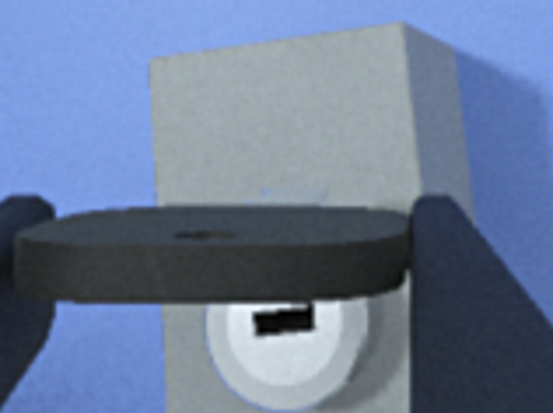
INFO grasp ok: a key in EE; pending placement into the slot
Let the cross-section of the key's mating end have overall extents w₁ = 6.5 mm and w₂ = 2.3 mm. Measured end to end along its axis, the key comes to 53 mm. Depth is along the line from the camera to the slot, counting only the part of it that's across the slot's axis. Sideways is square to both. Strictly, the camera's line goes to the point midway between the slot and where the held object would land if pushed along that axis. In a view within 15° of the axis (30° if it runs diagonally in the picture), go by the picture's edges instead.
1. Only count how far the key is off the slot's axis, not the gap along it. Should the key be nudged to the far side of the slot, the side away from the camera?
Yes
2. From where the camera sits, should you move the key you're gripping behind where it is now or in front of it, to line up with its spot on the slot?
Behind
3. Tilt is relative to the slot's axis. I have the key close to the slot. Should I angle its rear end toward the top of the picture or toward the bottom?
Top
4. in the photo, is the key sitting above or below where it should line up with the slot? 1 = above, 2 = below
1
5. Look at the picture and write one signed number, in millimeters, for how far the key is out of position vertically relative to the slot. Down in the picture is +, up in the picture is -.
-11.2 mm
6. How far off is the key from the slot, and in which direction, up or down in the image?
11.2 mm up
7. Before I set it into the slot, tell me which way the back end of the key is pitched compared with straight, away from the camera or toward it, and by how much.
Toward the camera by 7°
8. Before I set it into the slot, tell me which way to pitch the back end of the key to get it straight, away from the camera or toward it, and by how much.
Away from the camera by 7°
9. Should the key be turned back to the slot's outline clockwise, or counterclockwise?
counterclockwise
